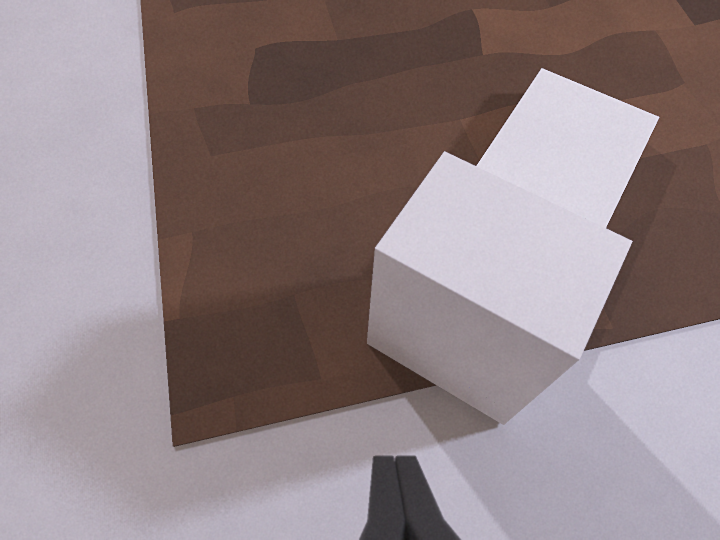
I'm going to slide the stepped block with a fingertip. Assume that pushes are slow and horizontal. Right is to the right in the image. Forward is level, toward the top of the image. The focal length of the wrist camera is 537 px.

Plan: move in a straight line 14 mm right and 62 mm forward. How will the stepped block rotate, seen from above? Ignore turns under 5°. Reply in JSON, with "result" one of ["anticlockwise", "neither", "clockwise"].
{"result": "clockwise"}

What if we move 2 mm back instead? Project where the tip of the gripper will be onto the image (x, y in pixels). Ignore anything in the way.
(394, 500)

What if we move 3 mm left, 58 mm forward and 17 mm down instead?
(375, 286)
